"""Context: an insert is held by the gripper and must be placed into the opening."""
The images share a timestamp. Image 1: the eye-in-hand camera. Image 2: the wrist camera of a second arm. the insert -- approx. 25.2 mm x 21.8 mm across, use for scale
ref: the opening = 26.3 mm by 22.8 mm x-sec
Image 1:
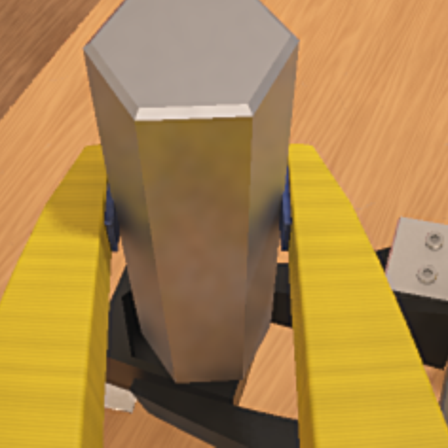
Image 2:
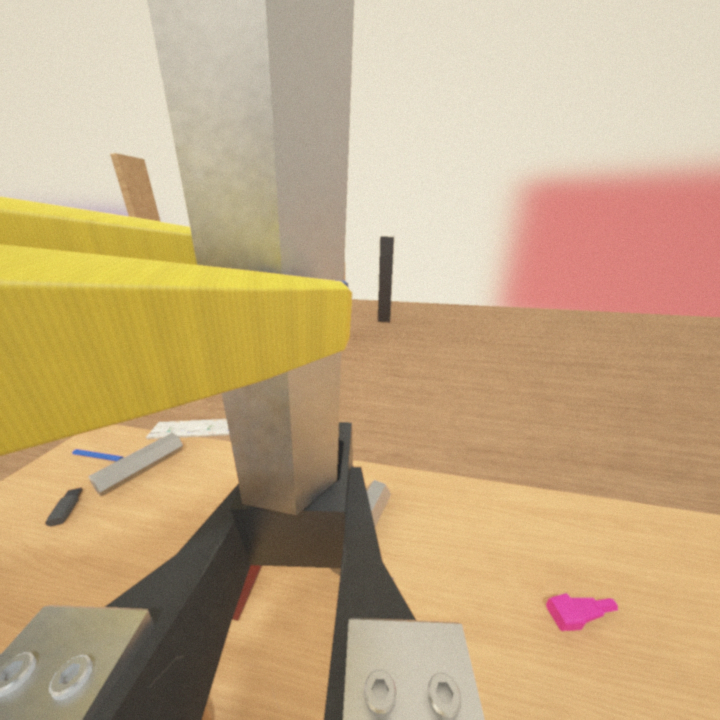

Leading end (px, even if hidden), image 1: [206, 332]
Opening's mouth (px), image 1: [182, 317]
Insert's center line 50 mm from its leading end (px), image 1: [198, 200]
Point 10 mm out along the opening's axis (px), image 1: [180, 299]
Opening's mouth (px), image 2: [300, 458]
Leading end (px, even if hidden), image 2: [288, 473]
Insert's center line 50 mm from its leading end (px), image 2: [273, 272]
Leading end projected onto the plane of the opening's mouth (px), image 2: [288, 476]
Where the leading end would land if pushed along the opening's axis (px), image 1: [206, 333]

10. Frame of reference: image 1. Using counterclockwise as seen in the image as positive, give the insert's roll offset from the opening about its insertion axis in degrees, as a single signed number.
22

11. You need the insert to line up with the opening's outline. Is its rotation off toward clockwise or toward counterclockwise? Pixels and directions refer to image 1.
It's off toward counterclockwise.

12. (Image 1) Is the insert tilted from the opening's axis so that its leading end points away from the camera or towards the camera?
Towards

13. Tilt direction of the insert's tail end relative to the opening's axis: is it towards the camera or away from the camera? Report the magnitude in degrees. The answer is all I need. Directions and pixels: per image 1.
Away, 4°

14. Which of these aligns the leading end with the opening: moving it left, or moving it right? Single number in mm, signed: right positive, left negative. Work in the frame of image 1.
-4.5

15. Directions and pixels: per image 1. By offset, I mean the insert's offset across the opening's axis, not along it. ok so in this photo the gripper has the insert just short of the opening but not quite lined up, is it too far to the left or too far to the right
too far to the right

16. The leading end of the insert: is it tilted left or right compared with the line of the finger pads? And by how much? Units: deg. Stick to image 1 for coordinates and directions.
0°

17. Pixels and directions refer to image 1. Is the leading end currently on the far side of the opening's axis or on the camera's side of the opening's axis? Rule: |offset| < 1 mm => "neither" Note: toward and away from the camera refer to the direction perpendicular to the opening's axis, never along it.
Camera's side

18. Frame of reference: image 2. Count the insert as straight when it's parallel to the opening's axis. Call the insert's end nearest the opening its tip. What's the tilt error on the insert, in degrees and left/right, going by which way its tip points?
4° left

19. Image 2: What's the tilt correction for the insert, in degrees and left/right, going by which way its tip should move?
4° right
